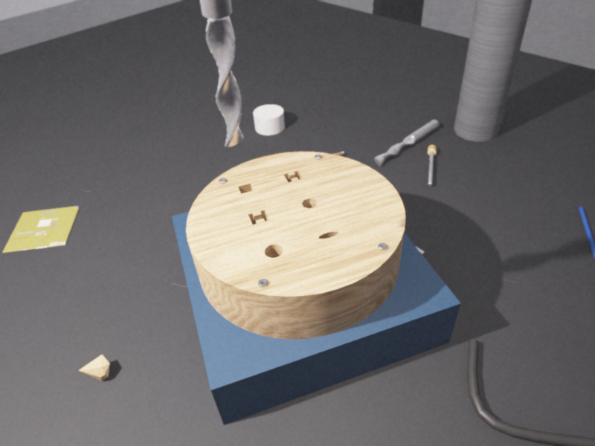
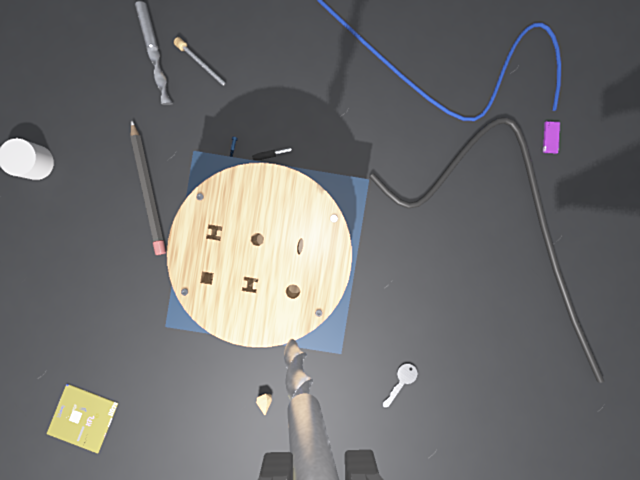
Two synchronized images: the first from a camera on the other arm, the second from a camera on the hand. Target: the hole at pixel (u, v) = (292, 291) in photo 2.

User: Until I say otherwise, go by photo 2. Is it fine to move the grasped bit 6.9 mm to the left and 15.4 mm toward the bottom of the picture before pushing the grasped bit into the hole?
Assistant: No. That move goes the wrong way. Swing the grasped bit's tail end 7° to the left, pivoting on its leading end. Move the grasped bit 6.9 mm to the left and 15.4 mm toward the top of the picture. Then push it straight in.
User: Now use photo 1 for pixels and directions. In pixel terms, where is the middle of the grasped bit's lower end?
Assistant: (234, 141)
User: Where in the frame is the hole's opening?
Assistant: (273, 251)
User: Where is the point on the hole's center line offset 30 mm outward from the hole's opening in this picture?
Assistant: (269, 215)
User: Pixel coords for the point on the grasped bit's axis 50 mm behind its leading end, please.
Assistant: (220, 41)
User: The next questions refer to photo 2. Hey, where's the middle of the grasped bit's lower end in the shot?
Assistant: (294, 348)
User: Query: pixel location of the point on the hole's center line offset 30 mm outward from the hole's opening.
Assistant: (290, 298)
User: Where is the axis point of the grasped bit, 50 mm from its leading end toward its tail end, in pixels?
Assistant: (301, 393)
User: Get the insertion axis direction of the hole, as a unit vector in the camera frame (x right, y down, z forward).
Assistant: [-0.02, 0.00, 1.00]
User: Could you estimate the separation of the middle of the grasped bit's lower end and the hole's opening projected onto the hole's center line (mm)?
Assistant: 90.0 mm
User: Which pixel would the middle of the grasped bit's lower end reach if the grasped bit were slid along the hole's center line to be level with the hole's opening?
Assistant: (301, 310)
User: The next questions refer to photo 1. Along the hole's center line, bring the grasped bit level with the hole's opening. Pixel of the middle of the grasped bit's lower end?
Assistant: (256, 267)
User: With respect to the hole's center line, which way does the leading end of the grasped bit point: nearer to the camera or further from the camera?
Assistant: further
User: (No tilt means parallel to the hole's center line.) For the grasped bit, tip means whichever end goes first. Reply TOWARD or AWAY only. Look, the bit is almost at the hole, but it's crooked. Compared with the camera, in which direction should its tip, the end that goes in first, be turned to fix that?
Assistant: TOWARD
